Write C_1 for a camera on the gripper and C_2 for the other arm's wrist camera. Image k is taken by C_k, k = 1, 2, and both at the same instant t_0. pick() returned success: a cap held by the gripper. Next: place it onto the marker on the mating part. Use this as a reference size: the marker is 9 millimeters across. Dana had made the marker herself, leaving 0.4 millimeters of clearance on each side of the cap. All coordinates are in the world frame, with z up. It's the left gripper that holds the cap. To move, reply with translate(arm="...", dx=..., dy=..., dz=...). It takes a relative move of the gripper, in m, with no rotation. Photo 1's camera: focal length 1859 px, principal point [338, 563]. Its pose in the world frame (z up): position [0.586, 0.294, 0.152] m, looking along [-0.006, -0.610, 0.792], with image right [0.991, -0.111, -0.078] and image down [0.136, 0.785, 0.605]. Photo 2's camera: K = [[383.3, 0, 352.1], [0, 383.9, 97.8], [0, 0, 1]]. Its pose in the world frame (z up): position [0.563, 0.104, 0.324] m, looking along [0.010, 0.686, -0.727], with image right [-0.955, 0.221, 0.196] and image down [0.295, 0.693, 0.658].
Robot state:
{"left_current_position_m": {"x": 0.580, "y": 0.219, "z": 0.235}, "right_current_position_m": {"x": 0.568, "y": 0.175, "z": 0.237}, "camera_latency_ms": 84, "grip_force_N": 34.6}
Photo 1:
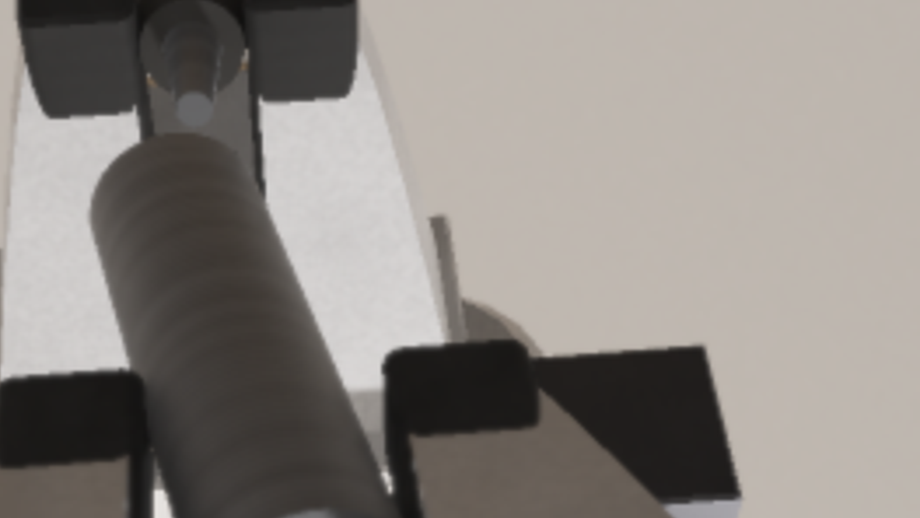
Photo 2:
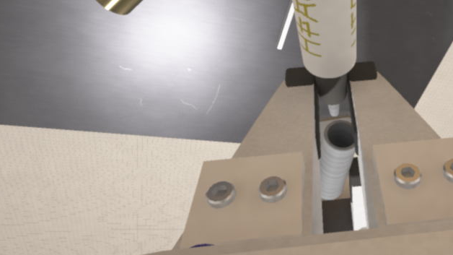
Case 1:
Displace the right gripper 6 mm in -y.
translate(arm="right", dx=0.000, dy=-0.006, dz=0.000)
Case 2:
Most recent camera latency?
84 ms
